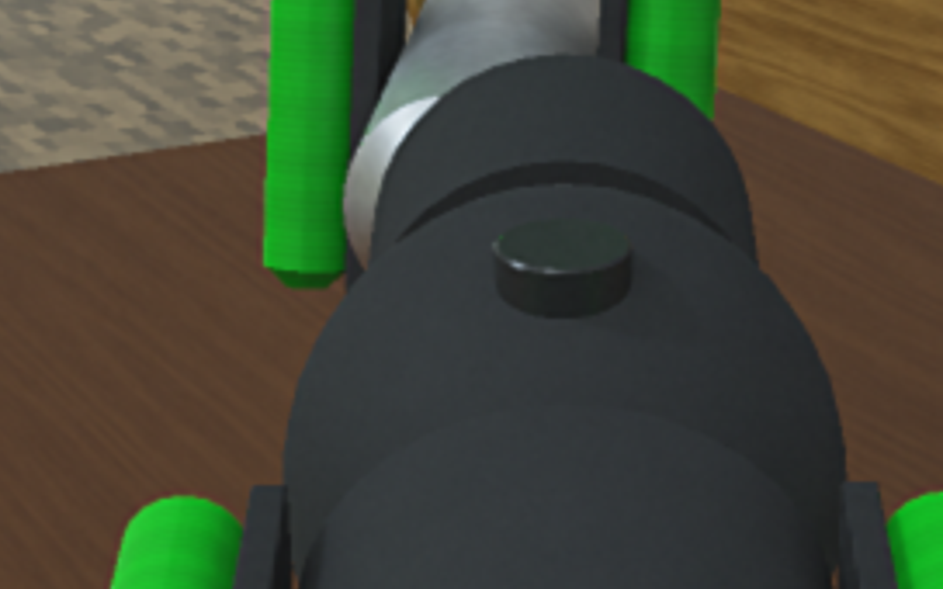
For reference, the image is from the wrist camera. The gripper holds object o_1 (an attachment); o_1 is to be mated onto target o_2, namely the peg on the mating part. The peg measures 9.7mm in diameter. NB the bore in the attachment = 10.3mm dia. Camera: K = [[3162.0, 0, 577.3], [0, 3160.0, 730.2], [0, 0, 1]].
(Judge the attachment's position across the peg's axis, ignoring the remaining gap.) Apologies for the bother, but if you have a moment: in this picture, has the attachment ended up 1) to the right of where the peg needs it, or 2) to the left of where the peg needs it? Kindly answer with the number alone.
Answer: 1
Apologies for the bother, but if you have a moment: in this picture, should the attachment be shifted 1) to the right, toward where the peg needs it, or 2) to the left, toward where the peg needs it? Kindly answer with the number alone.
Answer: 2
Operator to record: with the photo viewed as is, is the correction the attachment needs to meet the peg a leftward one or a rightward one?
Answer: Leftward
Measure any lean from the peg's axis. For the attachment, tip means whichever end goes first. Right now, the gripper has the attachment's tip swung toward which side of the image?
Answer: Left
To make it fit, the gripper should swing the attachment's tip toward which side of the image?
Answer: Right
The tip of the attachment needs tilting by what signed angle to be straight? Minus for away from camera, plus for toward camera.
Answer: -3°
